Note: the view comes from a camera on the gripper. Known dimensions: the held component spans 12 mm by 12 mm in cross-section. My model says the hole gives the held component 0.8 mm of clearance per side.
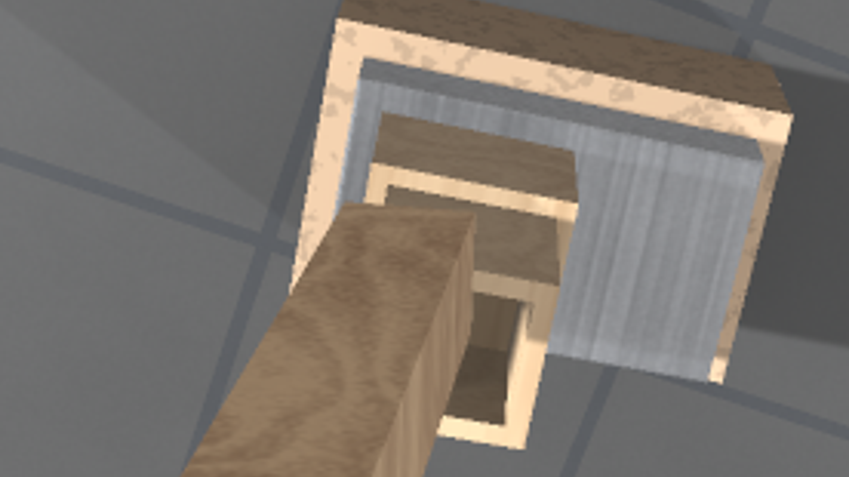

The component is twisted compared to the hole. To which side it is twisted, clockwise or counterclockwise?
Counterclockwise
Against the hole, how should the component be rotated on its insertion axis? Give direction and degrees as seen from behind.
Clockwise 9°
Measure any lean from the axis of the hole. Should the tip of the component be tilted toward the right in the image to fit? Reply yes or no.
no
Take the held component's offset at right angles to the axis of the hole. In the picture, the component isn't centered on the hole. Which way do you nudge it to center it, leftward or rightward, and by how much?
Rightward, 4.8 mm
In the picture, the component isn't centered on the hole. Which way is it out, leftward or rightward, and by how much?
Leftward, 4.8 mm
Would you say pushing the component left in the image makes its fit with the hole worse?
Yes
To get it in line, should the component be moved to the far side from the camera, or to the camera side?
To the far side from the camera, 10.4 mm.
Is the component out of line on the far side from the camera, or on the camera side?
On the camera side, 10.4 mm.
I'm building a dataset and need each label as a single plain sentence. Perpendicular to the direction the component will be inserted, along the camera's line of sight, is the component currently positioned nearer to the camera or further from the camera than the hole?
It is positioned nearer to the camera.
